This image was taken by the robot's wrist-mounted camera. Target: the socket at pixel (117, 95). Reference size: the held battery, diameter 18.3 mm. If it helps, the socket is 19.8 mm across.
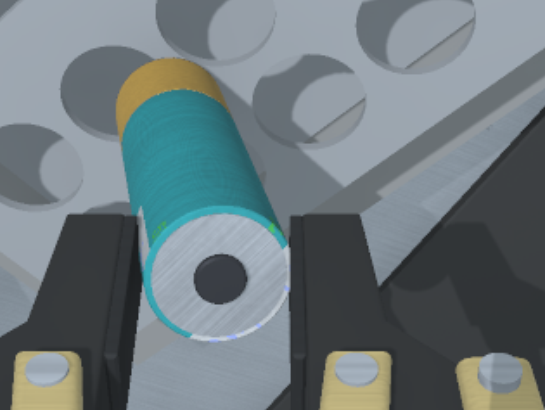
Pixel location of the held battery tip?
(169, 109)
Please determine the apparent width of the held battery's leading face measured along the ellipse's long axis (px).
108
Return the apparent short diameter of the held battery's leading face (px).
102
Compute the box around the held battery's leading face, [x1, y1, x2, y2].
[115, 57, 222, 159]
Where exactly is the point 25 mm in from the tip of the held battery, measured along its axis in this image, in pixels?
(185, 160)
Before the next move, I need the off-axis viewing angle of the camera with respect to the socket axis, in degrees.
34
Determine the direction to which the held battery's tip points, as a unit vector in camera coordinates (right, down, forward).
[-0.17, -0.39, 0.90]
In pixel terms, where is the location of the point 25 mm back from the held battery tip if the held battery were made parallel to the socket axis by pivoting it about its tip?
(159, 199)
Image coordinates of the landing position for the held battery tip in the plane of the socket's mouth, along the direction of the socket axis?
(171, 94)
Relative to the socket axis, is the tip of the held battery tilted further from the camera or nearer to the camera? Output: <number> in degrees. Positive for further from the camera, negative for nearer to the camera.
17
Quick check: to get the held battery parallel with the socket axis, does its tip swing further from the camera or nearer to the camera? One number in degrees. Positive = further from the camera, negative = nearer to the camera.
-17
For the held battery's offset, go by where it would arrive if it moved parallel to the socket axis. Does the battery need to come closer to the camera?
No.
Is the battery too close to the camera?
Yes.
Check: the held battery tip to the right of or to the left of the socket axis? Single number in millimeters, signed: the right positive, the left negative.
9
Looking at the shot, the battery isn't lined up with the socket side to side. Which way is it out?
Right
